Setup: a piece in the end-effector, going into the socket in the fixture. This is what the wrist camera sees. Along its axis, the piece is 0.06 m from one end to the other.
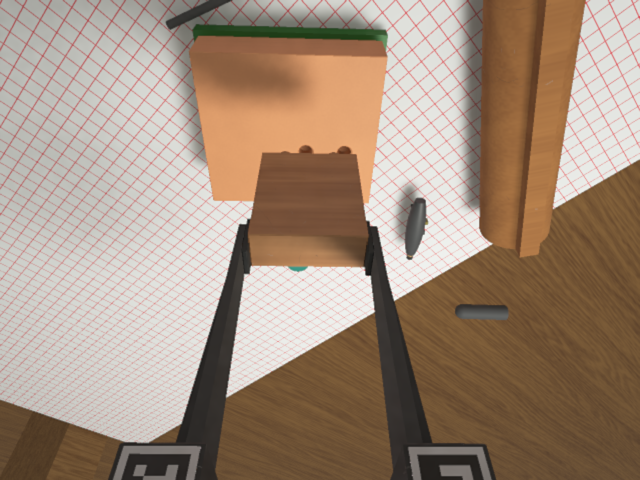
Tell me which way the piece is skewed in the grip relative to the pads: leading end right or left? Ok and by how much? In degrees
0°
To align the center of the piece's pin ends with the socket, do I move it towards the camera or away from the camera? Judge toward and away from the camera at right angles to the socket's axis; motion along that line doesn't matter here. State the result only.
Away
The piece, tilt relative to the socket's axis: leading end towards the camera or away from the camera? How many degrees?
1° away
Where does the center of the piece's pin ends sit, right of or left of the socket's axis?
Left
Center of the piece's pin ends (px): (309, 158)
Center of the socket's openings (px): (324, 152)
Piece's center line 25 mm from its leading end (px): (309, 191)
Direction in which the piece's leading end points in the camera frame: [-0.01, -0.66, 0.75]
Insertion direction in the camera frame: [-0.01, -0.66, 0.75]
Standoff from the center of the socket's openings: 41 mm
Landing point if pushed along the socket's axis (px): (310, 115)
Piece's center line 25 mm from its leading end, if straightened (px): (309, 191)
